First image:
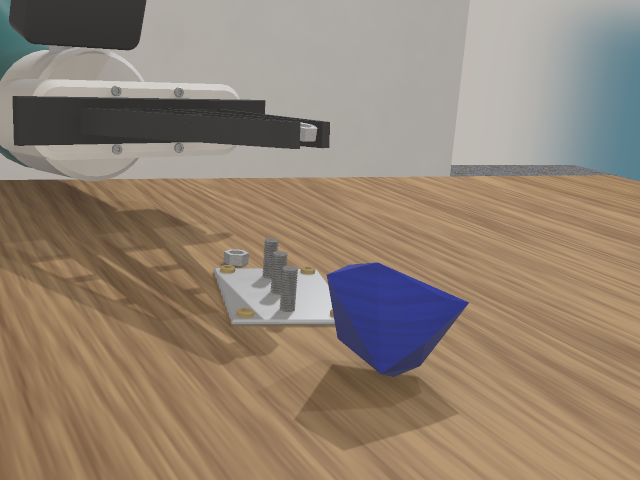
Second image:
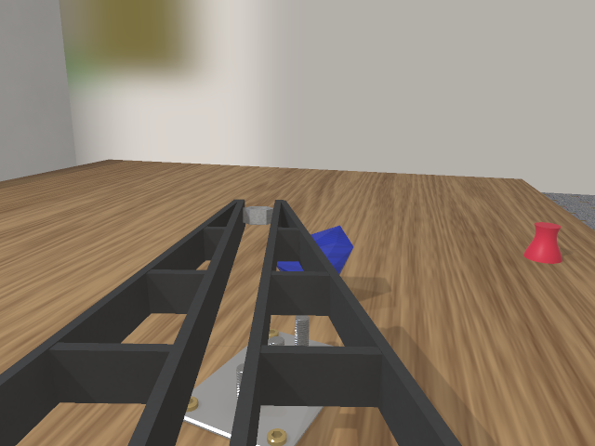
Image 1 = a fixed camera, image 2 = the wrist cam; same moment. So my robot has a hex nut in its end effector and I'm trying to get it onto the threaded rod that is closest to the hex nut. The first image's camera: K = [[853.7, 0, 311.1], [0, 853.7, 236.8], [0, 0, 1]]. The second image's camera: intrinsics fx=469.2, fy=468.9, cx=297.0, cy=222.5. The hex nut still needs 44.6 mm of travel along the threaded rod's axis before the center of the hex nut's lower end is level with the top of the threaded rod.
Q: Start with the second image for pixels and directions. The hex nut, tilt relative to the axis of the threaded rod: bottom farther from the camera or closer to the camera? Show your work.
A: If it were straight, the hex nut would be seen about 75° from end-on
It's seen about 81° from end-on
Its top leans 81 - 75 = 6° farther from the camera, so its bottom points closer to the camera
=> Closer

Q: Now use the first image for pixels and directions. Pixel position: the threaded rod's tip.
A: (280, 253)

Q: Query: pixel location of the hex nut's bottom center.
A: (301, 138)

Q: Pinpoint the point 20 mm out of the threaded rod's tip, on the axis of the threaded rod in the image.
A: (283, 202)

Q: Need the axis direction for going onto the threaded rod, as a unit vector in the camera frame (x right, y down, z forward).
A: [-0.07, 0.97, 0.23]

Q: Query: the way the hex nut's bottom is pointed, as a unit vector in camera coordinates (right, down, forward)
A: [-0.14, 0.94, 0.31]

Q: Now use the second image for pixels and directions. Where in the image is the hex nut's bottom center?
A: (258, 222)

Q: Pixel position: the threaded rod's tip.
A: (276, 339)

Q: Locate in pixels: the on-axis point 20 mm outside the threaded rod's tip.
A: (276, 289)

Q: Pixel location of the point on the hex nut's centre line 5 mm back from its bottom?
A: (258, 208)

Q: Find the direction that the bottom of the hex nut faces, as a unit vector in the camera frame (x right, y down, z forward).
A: [-0.02, 0.99, 0.16]

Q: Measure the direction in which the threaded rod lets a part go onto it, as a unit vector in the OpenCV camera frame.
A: [-0.01, 0.97, 0.26]

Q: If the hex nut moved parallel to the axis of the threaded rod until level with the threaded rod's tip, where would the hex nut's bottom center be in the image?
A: (259, 339)

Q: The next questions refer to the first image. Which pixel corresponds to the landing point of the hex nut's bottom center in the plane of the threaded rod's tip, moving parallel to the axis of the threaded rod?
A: (293, 251)

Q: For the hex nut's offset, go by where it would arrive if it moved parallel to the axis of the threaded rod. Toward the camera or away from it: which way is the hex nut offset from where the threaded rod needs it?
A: Away
